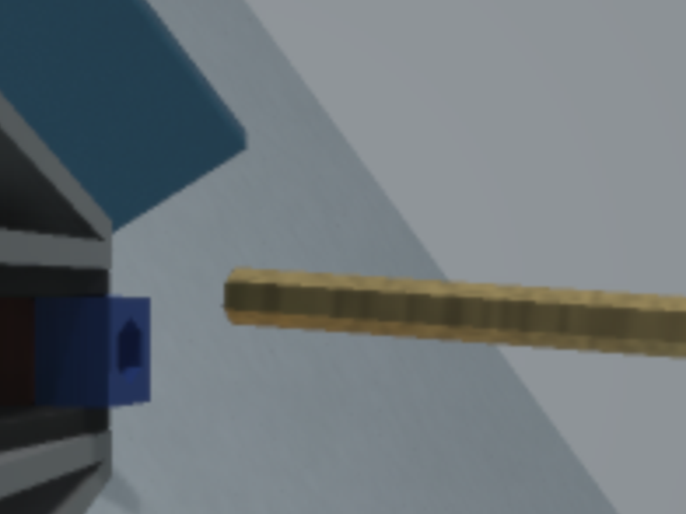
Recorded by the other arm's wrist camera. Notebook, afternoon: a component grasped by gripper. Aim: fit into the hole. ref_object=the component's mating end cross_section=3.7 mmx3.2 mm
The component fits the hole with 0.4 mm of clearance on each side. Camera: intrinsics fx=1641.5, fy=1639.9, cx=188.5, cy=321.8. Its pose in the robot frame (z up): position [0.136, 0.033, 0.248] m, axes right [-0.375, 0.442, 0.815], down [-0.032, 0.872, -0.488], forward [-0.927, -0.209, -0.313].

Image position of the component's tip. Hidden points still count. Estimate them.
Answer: [230, 295]

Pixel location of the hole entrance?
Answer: [130, 350]

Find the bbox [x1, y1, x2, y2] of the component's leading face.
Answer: [222, 268, 237, 322]

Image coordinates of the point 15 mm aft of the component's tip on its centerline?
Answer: [459, 311]

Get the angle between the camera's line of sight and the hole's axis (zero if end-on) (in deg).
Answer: 66

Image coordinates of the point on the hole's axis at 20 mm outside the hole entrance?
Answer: [423, 355]

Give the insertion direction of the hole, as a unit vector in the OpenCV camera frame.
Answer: [-0.93, -0.01, 0.38]

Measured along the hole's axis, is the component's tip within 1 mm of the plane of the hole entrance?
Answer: No

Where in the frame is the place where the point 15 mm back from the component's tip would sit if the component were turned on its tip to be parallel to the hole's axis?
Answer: [457, 296]

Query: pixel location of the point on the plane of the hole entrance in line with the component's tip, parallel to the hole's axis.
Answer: [130, 295]

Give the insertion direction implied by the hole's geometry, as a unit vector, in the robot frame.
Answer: [0.00, -0.50, -0.87]

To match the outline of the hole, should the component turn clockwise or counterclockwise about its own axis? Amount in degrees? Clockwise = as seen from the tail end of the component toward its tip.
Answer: Can't tell exactly from this view: probably between 10° clockwise and 19° counterclockwise. I'd look again from closer, or from another side.

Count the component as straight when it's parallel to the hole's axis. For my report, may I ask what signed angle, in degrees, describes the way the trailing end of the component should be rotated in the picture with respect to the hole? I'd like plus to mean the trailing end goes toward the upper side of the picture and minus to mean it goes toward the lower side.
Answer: +4°

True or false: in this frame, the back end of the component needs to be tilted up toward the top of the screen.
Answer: True

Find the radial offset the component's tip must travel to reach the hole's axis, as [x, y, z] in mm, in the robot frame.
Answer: [-0.2, 3.2, -1.8]

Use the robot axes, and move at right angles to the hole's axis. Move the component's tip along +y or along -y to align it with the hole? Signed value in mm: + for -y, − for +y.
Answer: -3

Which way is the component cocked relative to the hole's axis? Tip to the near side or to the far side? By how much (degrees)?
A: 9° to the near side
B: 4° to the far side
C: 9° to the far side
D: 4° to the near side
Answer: D

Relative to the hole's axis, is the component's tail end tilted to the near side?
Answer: No

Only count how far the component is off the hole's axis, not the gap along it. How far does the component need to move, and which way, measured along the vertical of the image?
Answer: 4 mm toward the bottom

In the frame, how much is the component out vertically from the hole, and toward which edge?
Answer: 4 mm, toward the top edge
